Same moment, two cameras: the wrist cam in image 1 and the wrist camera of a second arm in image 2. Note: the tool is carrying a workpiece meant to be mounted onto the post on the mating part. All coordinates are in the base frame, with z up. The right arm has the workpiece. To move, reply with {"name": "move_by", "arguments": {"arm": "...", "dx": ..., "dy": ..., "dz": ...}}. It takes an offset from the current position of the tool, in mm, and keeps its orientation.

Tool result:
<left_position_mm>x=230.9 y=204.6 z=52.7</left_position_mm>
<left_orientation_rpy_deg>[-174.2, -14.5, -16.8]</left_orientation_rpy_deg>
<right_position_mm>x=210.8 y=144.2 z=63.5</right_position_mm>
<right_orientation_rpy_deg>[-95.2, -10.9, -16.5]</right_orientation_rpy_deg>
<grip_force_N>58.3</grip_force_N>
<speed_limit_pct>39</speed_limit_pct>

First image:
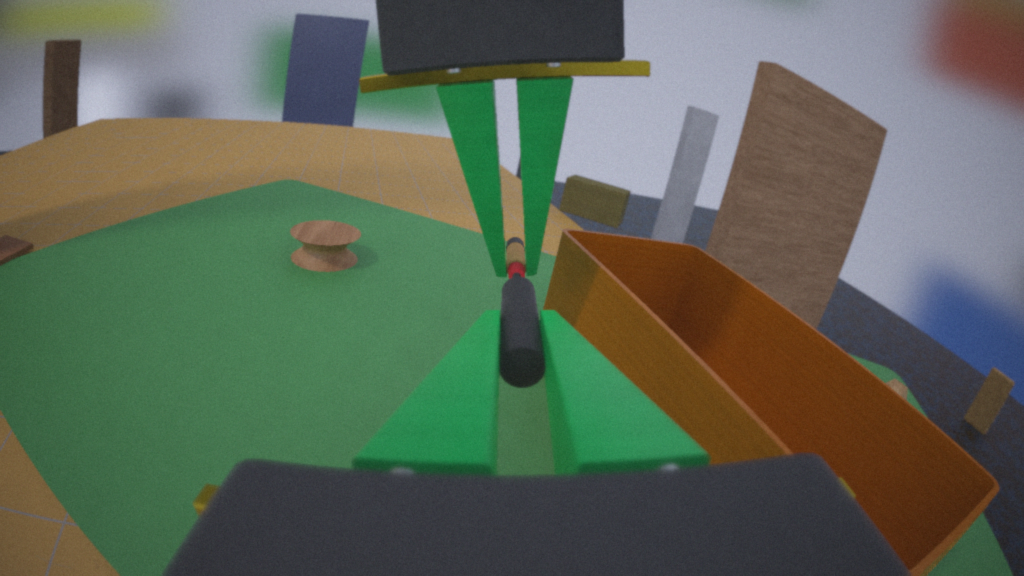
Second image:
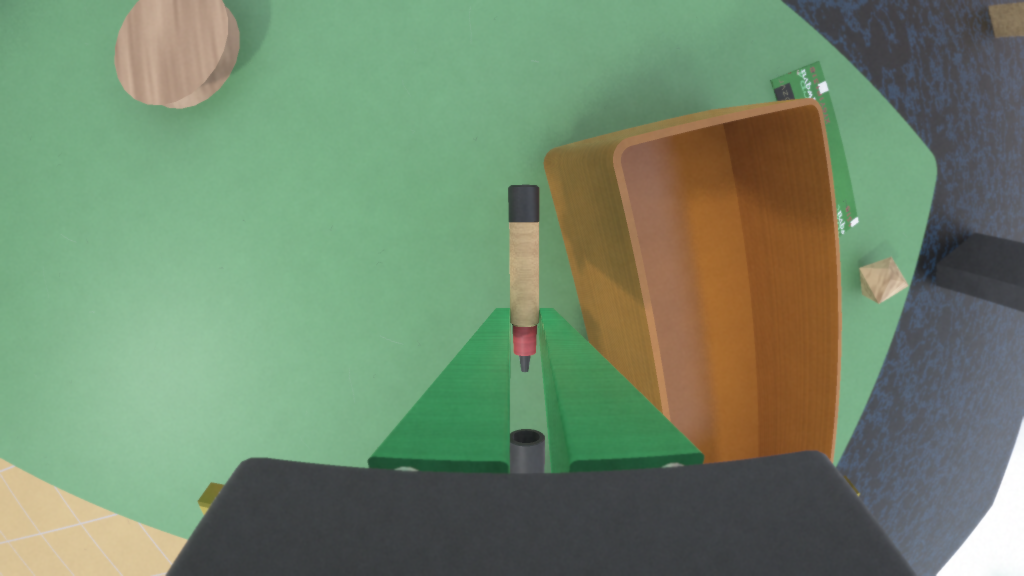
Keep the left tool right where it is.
{"name": "move_by", "arguments": {"arm": "left", "dx": 0.0, "dy": 0.0, "dz": 0.0}}
